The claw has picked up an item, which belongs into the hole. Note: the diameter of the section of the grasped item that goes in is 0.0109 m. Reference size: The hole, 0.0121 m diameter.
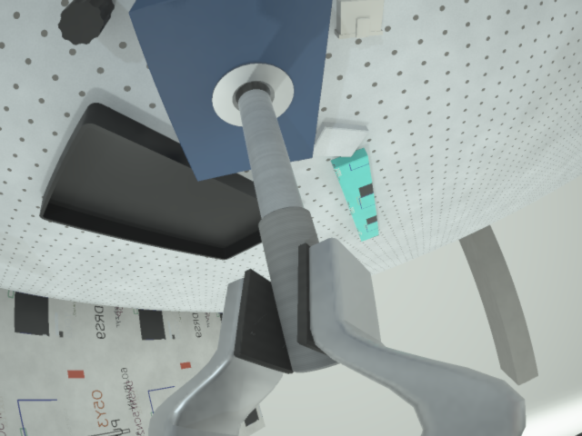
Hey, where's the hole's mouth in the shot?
(253, 97)
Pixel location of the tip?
(254, 102)
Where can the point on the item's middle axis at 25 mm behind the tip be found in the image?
(268, 158)
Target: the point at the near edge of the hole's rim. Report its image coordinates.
(250, 84)
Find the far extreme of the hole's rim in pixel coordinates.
(256, 110)
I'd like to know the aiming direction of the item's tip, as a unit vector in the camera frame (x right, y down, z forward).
[-0.24, -0.88, 0.41]
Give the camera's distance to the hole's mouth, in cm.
9.7 cm
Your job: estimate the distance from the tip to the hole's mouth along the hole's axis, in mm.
1.8
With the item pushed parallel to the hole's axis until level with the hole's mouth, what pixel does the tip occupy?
(253, 98)
